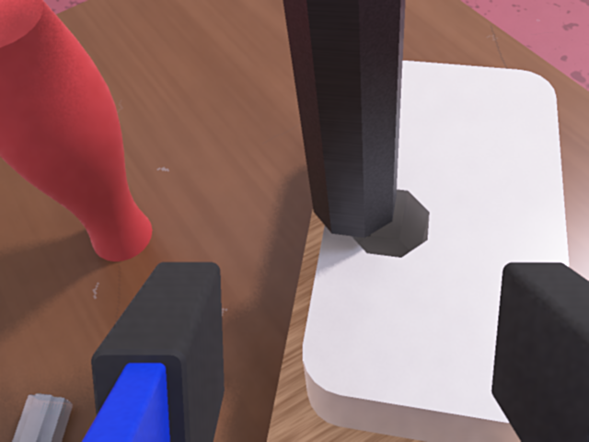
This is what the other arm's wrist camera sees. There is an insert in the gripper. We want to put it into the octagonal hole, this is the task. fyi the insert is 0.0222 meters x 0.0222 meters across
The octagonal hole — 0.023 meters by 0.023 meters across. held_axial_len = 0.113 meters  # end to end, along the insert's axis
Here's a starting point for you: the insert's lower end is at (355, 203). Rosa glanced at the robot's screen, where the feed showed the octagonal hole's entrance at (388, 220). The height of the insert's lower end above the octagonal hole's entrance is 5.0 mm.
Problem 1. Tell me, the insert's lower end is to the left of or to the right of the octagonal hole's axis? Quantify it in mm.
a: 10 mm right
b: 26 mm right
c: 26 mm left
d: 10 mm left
d
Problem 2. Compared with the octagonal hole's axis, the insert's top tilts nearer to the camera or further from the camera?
Further
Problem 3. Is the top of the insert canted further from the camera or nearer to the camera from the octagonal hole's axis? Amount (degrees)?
3 degrees further
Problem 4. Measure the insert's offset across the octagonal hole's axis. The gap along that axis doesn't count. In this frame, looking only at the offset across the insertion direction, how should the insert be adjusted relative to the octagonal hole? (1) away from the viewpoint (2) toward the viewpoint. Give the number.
2
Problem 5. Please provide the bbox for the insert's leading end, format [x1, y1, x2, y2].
[314, 172, 395, 237]
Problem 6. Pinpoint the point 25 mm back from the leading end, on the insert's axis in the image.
(352, 142)
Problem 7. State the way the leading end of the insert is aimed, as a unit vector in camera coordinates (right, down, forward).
[0.11, 0.58, 0.80]
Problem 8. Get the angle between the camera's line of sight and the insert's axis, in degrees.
37
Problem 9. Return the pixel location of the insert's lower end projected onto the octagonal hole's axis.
(389, 211)
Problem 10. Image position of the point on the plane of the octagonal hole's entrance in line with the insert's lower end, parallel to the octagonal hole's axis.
(354, 213)
